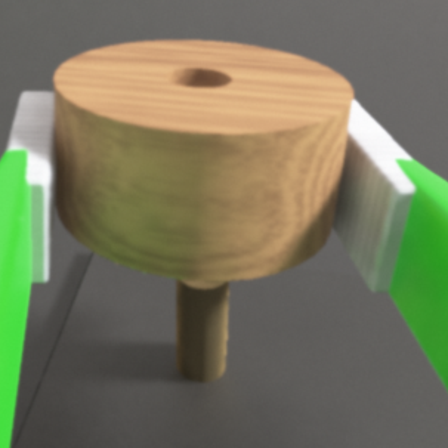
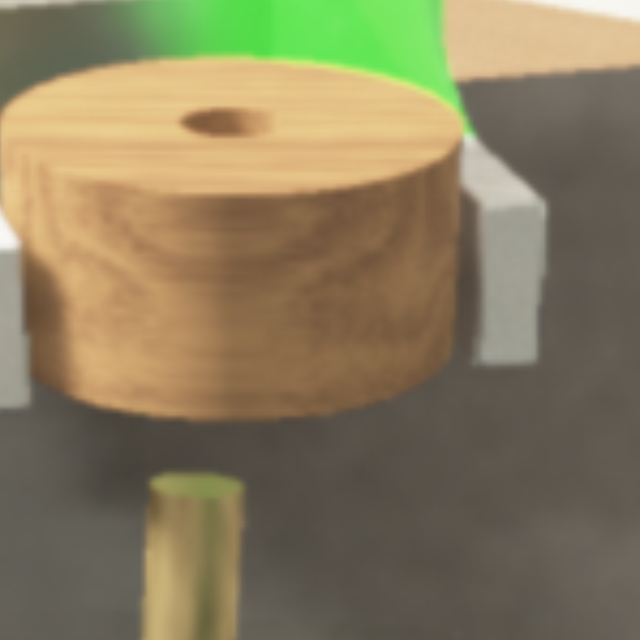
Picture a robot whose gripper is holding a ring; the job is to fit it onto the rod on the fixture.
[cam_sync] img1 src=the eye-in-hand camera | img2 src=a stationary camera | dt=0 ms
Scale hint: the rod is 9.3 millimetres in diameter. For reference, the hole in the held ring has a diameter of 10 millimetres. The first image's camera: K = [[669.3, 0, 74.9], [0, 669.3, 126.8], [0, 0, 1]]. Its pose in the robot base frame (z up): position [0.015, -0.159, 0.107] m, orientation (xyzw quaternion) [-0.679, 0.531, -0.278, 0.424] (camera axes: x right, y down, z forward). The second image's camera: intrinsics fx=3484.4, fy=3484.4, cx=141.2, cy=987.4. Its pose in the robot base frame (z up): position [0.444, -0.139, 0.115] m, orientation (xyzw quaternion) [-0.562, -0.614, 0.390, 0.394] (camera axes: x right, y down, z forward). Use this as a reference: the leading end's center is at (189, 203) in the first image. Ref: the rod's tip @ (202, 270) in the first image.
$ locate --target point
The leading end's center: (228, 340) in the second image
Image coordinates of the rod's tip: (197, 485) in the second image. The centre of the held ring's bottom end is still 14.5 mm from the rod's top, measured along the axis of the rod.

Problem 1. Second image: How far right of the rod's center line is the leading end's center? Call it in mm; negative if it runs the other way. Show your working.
Leading end at (228, 340), rod at (197, 485)
Gap along the axis ≈ 14.5 mm
Pushed straight on, it lands at (220, 484)
Its miss has a component of 23.1 px right
Scale that way ≈ 10.05 px/mm
Offset = 23.1 / 10.05 = 2.3 mm
Answer: +2.3
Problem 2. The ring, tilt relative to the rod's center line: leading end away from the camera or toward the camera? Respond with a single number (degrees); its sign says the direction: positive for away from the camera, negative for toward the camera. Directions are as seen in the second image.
+8
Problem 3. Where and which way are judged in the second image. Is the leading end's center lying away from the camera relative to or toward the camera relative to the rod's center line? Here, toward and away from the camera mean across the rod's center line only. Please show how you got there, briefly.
The second image: leading end at (228, 340), rod at (197, 485)
The first image: leading end at (189, 203), rod at (202, 270)
Let g be the gap along the axis, d the offset away from the second image's camera, and s the offset to the right in the second image
s ≈ 2.3 mm
In the second image it looks 14.2 mm out along the axis: 0.97 g + 0.25 d = 14.2
In the first image it looks 10.5 mm out along the axis: 0.75 g - 0.66 d + 0.05 s = 10.5
Solving: g = 14.5 mm, d = 0.7 mm
Answer: Away
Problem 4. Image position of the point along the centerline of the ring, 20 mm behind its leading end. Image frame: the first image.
(197, 87)
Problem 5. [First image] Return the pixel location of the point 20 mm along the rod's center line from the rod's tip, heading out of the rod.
(204, 174)
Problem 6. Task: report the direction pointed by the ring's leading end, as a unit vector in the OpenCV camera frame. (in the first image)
[0.00, 0.93, 0.38]
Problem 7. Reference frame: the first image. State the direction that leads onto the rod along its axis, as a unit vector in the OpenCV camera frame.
[0.07, 0.87, 0.49]
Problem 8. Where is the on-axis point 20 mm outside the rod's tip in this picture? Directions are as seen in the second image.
(207, 284)
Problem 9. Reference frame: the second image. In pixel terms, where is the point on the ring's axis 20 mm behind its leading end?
(231, 139)
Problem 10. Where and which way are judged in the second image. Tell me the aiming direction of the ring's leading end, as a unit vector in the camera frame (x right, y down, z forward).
[0.00, 0.86, 0.51]
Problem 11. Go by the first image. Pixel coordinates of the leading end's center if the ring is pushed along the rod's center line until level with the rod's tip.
(188, 271)
